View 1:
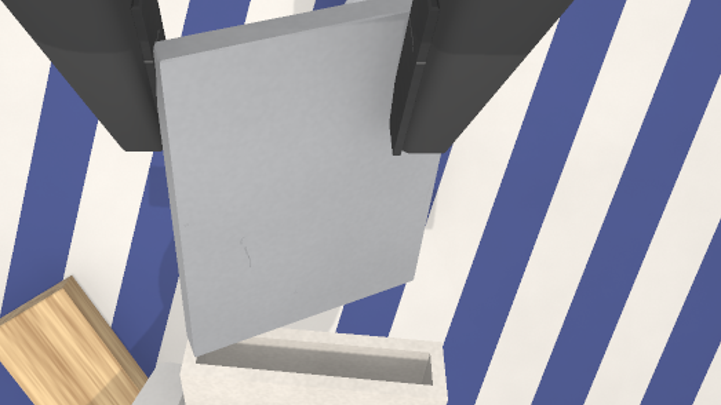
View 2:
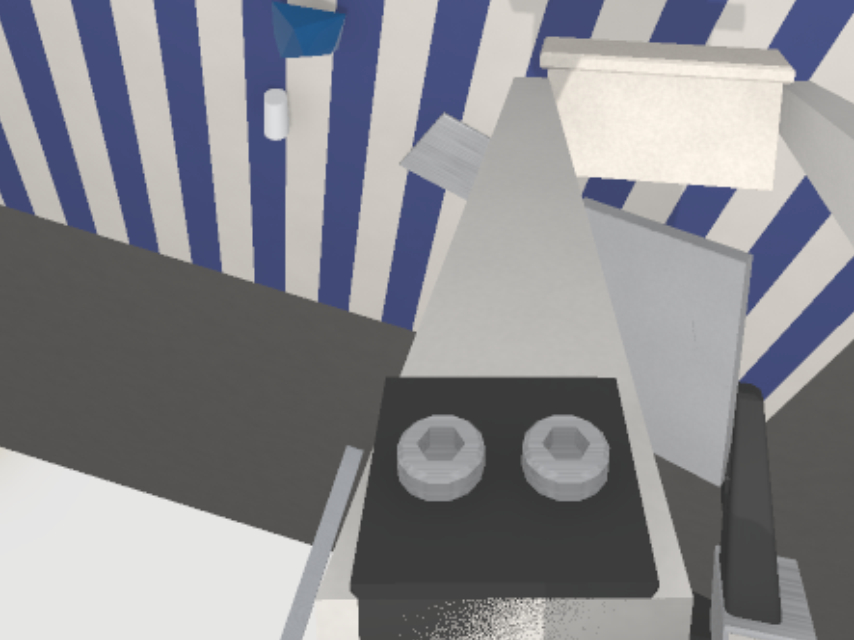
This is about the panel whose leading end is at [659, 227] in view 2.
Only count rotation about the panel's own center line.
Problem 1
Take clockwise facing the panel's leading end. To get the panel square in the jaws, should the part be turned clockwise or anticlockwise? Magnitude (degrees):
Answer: 23.5 degrees anticlockwise
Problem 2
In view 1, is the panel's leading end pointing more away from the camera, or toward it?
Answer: Away
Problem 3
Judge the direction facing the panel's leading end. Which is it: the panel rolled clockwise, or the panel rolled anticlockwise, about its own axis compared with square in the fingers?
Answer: Clockwise
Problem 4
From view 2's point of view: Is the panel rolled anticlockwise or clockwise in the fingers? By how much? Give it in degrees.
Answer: 23.5 degrees clockwise
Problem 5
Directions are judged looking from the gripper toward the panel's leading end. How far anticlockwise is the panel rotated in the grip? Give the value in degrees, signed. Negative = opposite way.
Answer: +23.5
